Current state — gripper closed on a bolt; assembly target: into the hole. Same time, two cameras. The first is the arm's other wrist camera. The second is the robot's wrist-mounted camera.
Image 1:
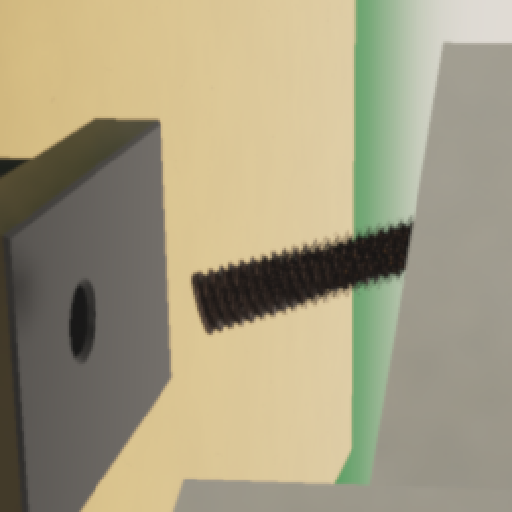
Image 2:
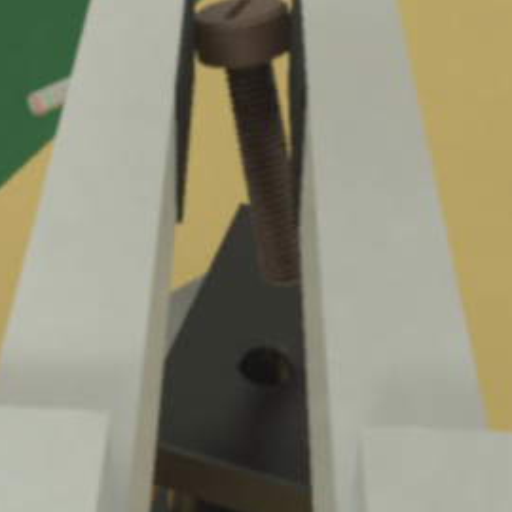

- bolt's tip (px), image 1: (200, 304)
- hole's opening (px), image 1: (83, 321)
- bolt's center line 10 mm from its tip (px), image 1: (309, 274)
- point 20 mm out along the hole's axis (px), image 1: (317, 327)
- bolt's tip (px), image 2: (286, 274)
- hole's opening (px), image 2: (265, 362)
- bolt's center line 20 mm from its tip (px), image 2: (258, 122)
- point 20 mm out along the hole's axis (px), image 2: (271, 234)
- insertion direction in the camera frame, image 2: [0.02, 0.87, 0.49]
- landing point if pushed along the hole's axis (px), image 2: (283, 325)
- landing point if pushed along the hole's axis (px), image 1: (106, 301)

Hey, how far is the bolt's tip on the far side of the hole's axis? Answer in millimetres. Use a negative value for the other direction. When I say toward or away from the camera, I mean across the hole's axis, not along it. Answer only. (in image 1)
6.5

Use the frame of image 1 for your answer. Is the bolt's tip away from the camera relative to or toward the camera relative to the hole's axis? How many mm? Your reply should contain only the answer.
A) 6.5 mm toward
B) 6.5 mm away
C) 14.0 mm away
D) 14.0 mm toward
B

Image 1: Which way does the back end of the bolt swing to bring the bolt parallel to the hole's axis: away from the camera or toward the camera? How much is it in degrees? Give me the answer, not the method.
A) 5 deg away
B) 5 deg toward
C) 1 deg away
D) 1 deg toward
B

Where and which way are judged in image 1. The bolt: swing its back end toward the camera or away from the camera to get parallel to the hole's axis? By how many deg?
5 deg toward

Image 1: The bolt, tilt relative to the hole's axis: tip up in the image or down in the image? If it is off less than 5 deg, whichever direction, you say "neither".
down
